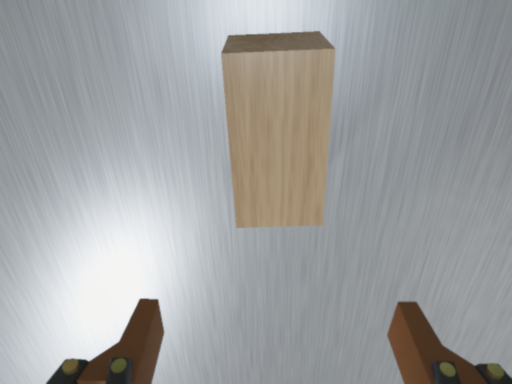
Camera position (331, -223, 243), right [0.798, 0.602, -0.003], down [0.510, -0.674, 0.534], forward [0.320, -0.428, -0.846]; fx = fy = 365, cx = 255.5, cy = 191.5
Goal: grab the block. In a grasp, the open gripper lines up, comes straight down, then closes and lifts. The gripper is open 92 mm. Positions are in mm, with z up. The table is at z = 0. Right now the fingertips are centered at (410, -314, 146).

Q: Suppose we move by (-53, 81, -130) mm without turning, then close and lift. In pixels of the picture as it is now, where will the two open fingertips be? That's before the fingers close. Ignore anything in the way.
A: (201, 9) and (366, 12)

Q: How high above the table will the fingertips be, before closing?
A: 17 mm

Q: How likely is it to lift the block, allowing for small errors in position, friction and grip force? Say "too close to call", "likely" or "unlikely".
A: unlikely
